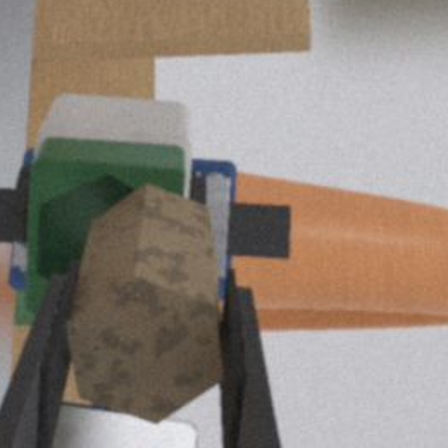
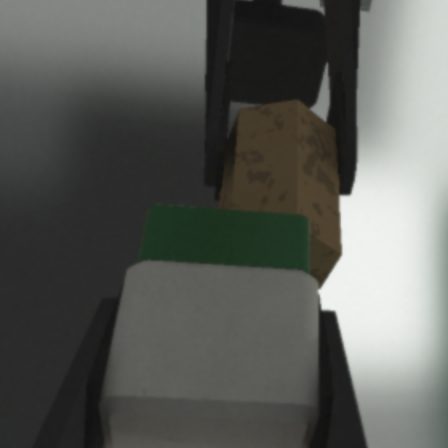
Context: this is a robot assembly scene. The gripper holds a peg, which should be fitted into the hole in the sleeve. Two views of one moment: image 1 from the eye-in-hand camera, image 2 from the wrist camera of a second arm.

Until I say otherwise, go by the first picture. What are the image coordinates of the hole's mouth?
x=103, y=243

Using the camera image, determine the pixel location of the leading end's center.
x=155, y=245

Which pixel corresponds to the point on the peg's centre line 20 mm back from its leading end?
x=150, y=299

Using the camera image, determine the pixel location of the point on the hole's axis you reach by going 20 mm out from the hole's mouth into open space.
x=93, y=297

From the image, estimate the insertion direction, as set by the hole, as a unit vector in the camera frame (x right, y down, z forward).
[-0.06, -0.24, 0.97]

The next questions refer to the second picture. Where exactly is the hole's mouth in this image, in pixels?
x=225, y=260

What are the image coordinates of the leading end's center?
x=276, y=263

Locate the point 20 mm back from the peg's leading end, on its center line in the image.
x=278, y=188

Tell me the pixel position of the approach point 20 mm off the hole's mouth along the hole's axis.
x=233, y=184

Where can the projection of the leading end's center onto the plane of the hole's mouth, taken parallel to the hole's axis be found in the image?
x=276, y=264

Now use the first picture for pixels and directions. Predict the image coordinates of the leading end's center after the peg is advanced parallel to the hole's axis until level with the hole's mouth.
x=155, y=244

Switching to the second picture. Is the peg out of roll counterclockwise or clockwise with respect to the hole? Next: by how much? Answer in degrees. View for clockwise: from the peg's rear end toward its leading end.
11 degrees counterclockwise

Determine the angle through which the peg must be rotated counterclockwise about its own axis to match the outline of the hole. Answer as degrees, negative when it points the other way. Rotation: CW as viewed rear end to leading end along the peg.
-11

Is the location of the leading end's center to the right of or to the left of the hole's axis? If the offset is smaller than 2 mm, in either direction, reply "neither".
Right

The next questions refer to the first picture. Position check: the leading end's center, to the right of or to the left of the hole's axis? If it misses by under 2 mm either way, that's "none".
Right

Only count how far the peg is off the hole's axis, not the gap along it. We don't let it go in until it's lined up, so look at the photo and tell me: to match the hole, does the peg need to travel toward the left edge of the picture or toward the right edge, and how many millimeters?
Toward the left edge, 10.7 mm
